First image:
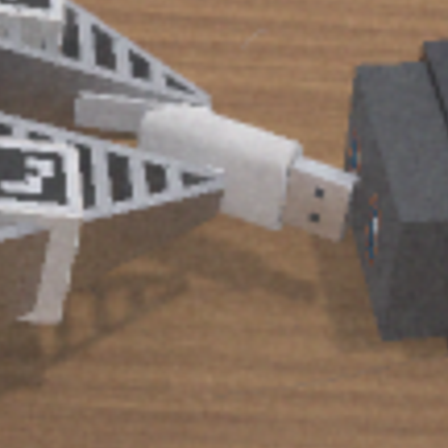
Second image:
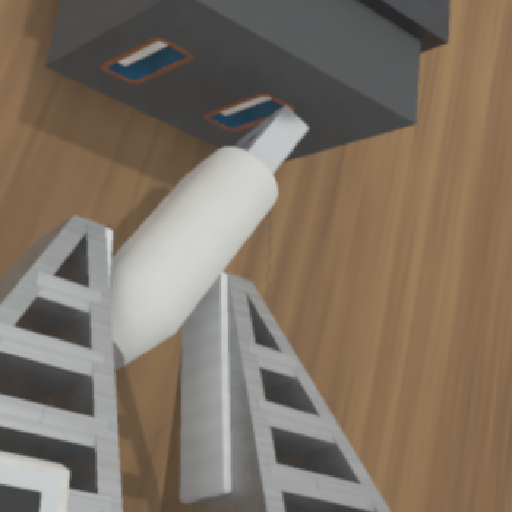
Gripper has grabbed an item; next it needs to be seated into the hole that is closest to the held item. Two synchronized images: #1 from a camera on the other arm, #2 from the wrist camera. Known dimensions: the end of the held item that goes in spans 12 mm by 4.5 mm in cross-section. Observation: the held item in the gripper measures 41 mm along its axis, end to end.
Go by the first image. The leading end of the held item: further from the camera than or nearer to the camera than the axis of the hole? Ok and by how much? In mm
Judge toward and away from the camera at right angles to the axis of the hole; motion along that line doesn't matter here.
Nearer, 4 mm
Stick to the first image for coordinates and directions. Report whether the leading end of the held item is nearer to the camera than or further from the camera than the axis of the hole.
Nearer
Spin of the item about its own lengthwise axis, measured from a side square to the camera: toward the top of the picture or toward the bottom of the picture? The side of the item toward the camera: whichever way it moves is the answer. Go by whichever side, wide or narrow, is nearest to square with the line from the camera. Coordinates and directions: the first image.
Down
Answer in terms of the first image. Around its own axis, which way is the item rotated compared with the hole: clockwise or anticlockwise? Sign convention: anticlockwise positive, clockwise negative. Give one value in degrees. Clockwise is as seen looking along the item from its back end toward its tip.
13
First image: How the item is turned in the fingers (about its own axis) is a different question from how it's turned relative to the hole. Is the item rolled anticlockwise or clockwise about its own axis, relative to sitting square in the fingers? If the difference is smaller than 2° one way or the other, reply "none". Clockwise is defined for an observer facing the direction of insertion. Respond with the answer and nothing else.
Anticlockwise
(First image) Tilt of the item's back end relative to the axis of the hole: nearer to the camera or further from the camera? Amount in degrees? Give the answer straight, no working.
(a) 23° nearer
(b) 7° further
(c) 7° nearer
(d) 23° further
d
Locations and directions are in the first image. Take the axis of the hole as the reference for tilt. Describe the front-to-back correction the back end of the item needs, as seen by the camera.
Leaning toward the camera
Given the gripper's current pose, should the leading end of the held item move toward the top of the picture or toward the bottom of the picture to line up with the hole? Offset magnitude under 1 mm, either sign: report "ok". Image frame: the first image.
Down
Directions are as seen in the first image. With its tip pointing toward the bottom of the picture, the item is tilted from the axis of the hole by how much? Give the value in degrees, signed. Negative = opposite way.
23
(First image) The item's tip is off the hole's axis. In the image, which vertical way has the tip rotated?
Down
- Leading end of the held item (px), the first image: x=350, y=210
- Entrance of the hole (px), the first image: x=372, y=231
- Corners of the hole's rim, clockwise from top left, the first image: x=373, y=197, x=378, y=216, x=371, y=264, x=366, y=245
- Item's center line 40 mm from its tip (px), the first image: x=151, y=140
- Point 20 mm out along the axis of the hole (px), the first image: x=265, y=239
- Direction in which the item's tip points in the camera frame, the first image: [0.92, 0.36, -0.17]
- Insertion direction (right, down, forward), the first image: [0.98, -0.09, 0.15]
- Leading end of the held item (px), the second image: x=273, y=134
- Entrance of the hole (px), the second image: x=247, y=113
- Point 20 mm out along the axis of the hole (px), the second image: x=229, y=246
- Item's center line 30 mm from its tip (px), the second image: x=150, y=282
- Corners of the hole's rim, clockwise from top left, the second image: x=206, y=116, x=264, y=95, x=291, y=108, x=232, y=129
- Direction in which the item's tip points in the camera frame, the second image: [0.55, -0.55, 0.63]
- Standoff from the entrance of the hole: 5 mm
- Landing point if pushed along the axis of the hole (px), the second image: x=277, y=102
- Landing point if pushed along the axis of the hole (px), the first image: x=376, y=208
